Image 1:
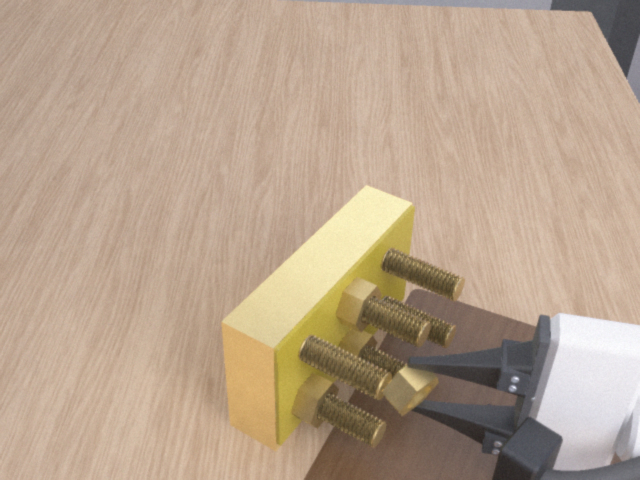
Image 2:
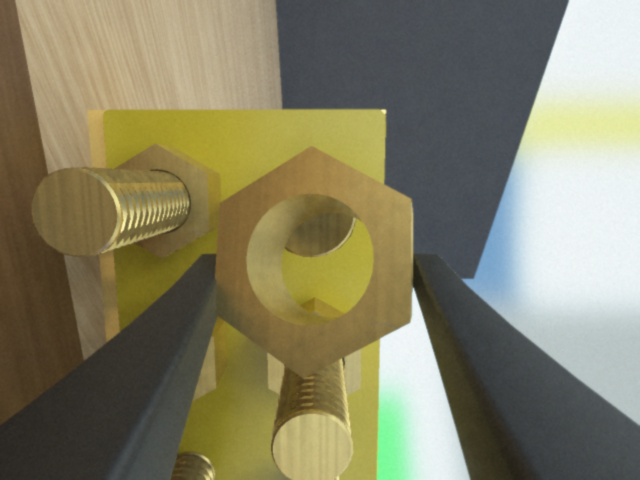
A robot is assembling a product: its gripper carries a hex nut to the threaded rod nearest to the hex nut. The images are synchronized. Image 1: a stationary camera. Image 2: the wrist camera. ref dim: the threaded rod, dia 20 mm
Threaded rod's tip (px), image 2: (311, 213)
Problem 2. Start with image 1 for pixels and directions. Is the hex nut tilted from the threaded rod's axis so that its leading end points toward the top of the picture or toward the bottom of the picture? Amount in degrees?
Up, 21 deg
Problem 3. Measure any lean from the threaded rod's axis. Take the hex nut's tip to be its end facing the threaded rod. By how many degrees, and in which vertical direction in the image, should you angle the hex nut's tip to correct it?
21° down
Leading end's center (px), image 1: (401, 377)
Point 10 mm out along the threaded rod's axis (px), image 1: (398, 393)
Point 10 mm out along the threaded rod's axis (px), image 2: (309, 217)
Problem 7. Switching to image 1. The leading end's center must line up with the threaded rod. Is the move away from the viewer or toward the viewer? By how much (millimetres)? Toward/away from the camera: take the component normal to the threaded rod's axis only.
Toward, 3 mm
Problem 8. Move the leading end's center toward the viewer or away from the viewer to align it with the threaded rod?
Toward
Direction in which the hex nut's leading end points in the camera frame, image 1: [-0.64, -0.66, 0.40]
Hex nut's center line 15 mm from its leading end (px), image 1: (417, 394)
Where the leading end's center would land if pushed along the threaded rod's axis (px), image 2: (329, 258)
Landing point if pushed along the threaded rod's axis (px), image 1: (392, 373)
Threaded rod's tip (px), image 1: (384, 386)
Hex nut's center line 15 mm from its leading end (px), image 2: (310, 259)
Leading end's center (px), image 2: (330, 264)
